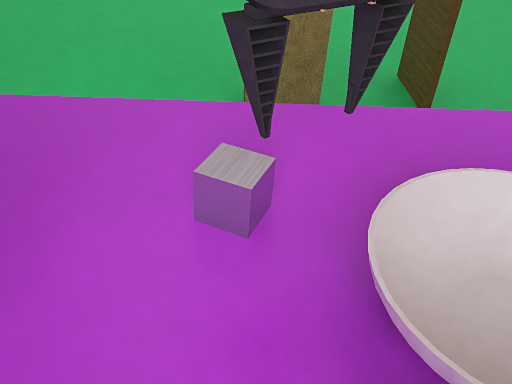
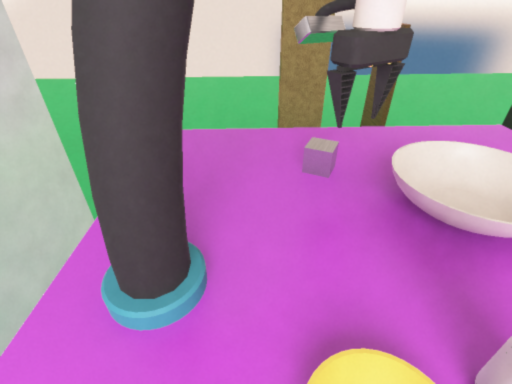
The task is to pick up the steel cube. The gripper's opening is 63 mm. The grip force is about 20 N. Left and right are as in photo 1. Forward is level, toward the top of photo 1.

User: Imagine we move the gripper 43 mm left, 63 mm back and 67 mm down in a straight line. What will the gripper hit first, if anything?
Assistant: Nothing
